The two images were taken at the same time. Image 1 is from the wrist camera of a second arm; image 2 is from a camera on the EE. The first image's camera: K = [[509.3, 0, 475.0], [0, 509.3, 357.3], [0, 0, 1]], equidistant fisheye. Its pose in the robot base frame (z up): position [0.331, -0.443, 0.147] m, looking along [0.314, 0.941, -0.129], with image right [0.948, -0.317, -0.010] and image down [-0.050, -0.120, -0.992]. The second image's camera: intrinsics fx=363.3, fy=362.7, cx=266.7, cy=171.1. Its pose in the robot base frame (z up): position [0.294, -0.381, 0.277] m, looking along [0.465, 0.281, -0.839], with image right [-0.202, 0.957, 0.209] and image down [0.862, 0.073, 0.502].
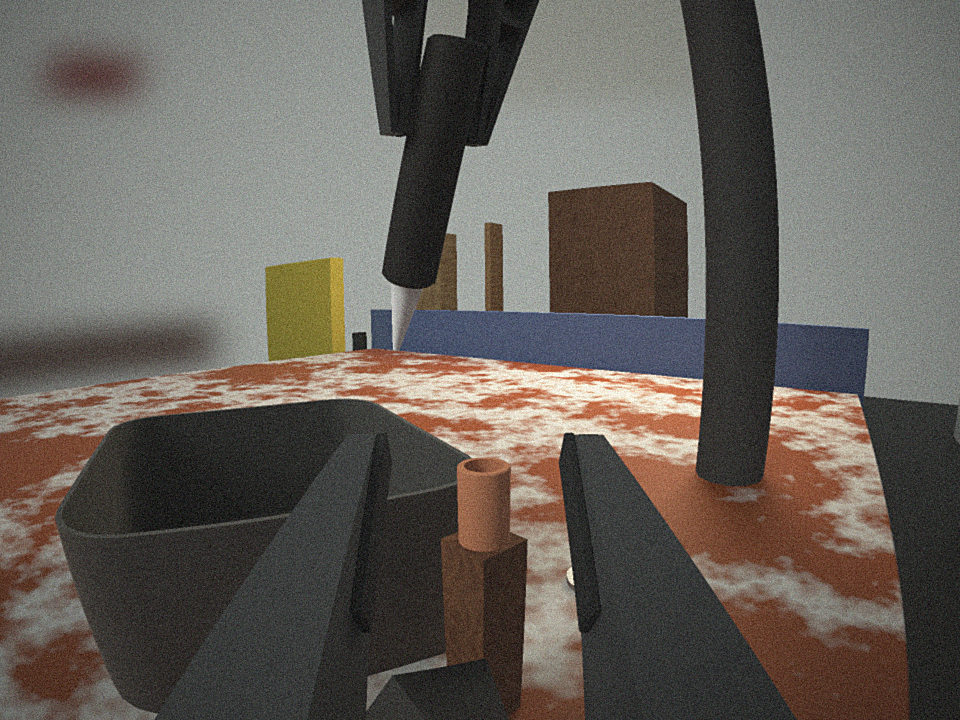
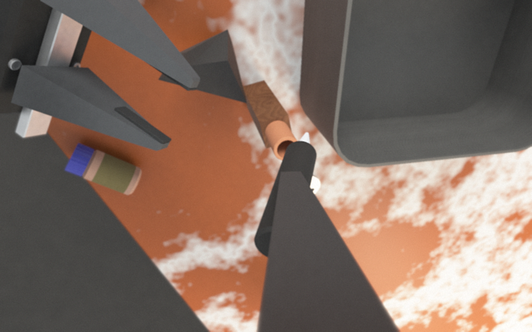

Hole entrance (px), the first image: (483, 465)
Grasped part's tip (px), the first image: (396, 349)
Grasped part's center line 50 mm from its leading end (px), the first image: (434, 147)
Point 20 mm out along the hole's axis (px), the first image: (483, 397)
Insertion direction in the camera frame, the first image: [0.01, 0.99, 0.13]
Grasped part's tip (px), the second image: (306, 134)
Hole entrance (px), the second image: (286, 149)
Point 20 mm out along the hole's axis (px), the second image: (296, 166)
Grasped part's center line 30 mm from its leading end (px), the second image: (297, 167)
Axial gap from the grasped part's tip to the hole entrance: 35.1 mm
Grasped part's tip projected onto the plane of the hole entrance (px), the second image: (287, 106)
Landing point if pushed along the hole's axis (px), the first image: (401, 482)

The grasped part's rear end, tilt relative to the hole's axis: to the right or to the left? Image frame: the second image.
Left

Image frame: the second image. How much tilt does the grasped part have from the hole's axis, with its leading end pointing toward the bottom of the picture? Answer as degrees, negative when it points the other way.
-1

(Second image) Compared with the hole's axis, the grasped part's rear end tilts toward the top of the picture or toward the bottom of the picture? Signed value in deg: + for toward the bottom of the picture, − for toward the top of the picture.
+1

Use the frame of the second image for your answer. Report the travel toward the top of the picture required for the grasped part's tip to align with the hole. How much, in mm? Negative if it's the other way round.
-25.6

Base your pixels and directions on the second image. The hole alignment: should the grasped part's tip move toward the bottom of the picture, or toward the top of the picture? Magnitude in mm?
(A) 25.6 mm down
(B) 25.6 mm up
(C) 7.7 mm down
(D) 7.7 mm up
A

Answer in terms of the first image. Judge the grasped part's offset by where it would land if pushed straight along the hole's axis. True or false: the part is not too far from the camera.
True

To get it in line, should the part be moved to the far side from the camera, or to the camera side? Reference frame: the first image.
To the far side from the camera, 11.8 mm.
